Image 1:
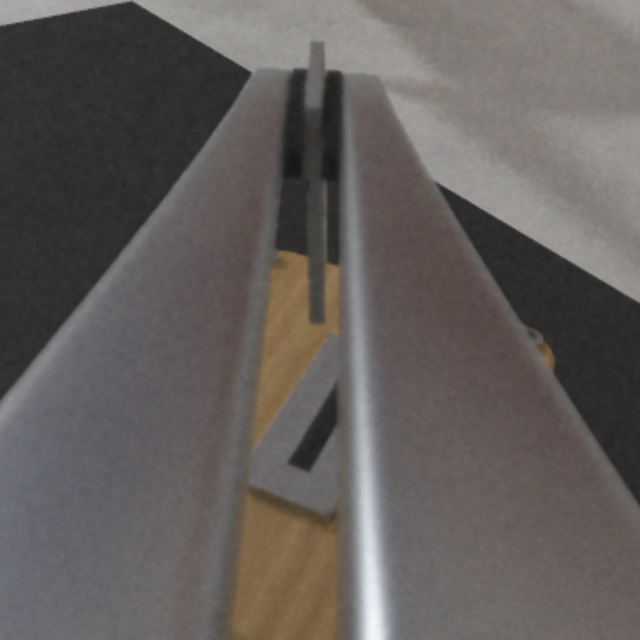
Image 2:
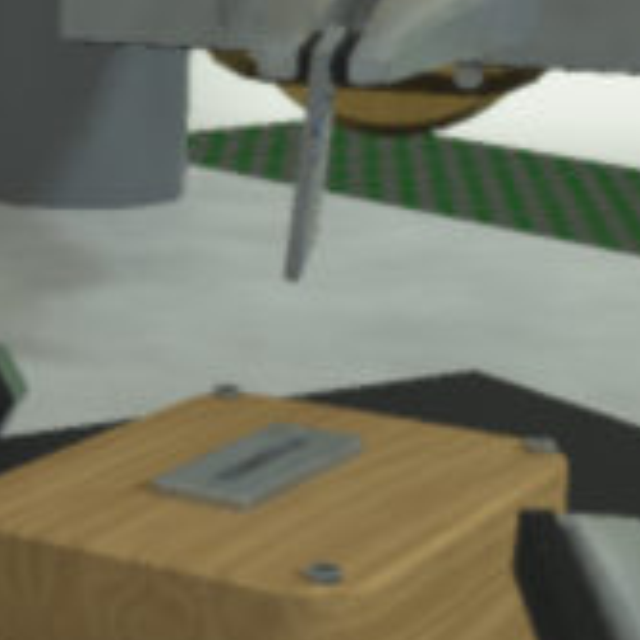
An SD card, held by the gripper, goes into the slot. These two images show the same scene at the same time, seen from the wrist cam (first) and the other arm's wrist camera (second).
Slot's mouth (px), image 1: [330, 411]
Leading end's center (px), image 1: [318, 275]
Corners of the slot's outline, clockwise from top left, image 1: [348, 360], [369, 367], [309, 471], [286, 462]
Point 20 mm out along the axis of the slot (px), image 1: [341, 307]
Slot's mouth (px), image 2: [261, 457]
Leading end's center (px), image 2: [299, 261]
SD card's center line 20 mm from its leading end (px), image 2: [318, 122]
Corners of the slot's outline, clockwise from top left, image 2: [205, 476], [291, 435], [314, 439], [229, 481]
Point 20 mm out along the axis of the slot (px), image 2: [266, 321]
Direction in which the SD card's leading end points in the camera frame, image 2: [-0.10, 0.95, 0.29]
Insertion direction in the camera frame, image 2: [-0.02, 0.97, 0.24]
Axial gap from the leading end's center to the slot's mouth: 28 mm
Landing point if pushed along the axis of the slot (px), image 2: [292, 452]
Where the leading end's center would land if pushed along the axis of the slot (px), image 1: [305, 427]
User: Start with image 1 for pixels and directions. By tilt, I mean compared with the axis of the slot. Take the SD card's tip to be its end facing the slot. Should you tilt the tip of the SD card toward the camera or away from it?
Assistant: away
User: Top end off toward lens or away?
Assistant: away
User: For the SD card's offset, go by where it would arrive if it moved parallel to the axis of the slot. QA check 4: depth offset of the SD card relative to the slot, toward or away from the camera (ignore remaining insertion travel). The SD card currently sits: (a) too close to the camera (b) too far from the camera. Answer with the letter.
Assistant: a
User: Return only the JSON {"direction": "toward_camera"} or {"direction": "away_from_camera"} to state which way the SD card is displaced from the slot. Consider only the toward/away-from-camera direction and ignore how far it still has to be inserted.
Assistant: {"direction": "toward_camera"}
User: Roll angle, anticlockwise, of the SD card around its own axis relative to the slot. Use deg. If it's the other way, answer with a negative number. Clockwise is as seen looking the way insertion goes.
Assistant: 22
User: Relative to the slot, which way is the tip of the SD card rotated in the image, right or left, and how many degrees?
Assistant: Right, 5 degrees
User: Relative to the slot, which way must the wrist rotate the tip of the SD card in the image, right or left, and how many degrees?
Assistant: Left, 5 degrees
